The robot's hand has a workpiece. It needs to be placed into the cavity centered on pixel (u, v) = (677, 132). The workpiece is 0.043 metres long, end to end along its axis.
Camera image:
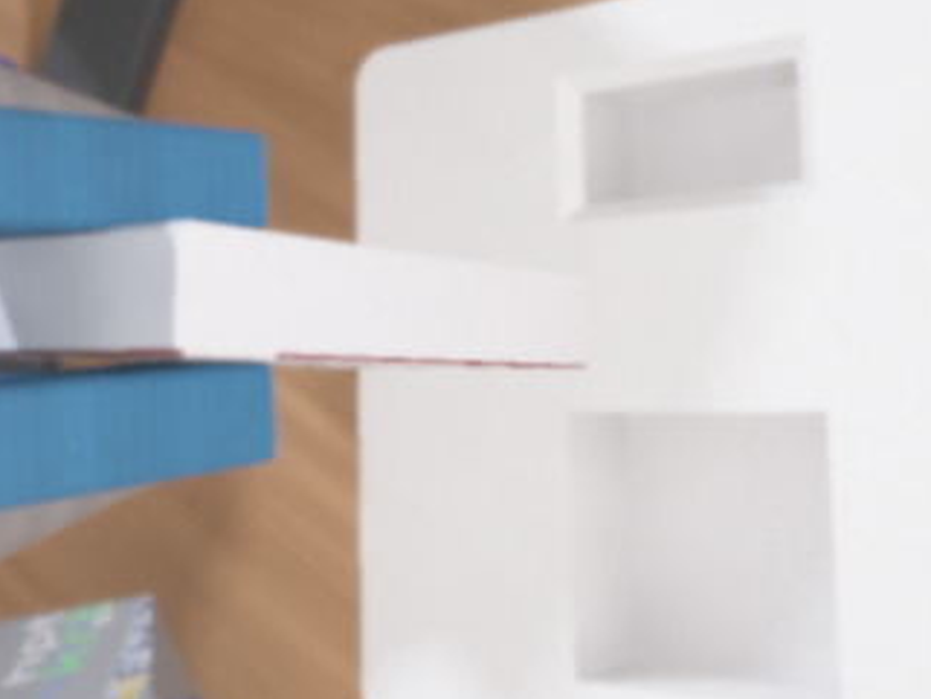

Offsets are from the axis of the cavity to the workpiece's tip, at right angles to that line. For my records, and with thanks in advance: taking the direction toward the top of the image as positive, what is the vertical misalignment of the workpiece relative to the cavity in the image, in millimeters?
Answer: -20.8 mm

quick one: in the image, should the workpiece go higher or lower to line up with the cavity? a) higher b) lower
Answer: a

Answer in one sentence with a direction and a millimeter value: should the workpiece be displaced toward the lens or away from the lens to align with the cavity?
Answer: It should be displaced 8.5 mm away from the lens.

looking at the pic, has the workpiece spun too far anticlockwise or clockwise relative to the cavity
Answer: clockwise
